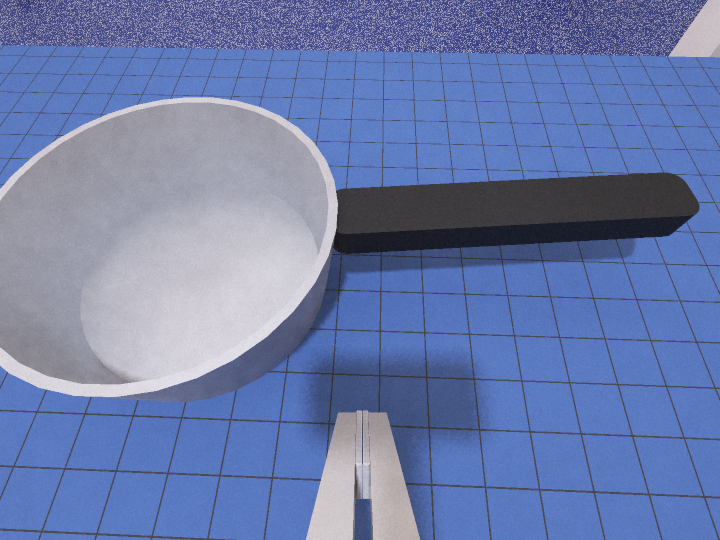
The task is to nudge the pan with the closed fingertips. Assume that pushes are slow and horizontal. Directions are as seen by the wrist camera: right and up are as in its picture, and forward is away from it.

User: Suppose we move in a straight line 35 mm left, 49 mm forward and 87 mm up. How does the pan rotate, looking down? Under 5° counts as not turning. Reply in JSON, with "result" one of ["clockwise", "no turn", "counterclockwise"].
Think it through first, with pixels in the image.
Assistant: The push goes from (362, 424) to (292, 214).
In the image, it goes mostly up.
The center of mass is at (216, 254). Projected to the push's height, it's at (225, 268).
The push's line passes right of the center of mass.
Pushing up, right of the center of mass, turns it counterclockwise.
Answer: {"result": "counterclockwise"}

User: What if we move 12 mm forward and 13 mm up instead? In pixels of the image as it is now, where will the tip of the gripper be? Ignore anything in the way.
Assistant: (362, 381)
